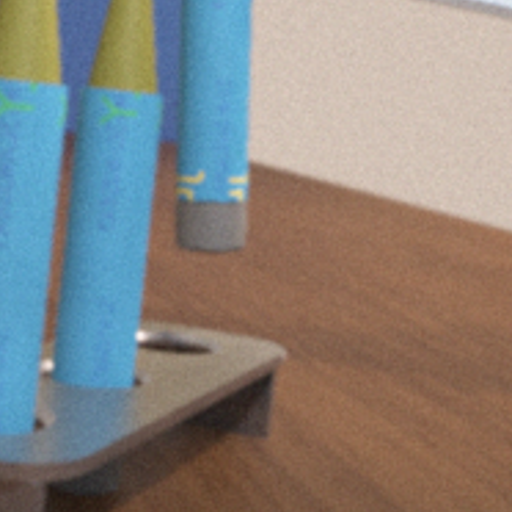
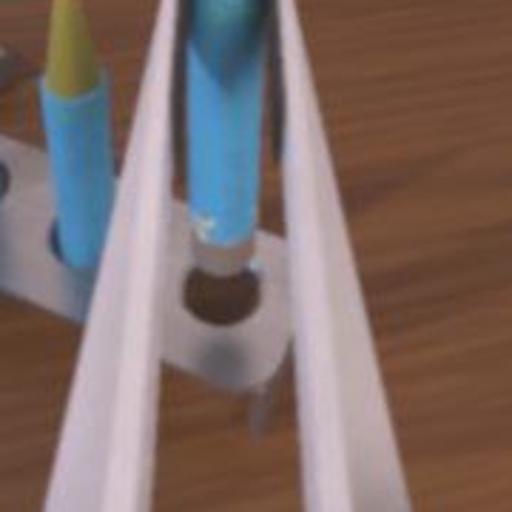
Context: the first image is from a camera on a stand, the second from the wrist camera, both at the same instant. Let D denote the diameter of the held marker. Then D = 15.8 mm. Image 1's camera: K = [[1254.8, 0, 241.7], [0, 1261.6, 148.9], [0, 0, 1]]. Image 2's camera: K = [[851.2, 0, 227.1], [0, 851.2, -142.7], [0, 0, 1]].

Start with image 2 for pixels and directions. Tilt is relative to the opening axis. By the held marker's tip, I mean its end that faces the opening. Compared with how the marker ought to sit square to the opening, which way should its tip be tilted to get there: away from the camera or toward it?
Away from the camera
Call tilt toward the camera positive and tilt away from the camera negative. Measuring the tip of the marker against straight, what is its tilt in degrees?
+4°
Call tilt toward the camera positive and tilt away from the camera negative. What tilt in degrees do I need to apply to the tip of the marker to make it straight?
-4°
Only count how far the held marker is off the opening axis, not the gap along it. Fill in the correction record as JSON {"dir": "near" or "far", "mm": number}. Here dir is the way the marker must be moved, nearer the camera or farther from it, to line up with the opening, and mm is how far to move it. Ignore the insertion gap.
{"dir": "far", "mm": 6.4}
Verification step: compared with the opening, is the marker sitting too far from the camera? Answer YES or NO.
NO
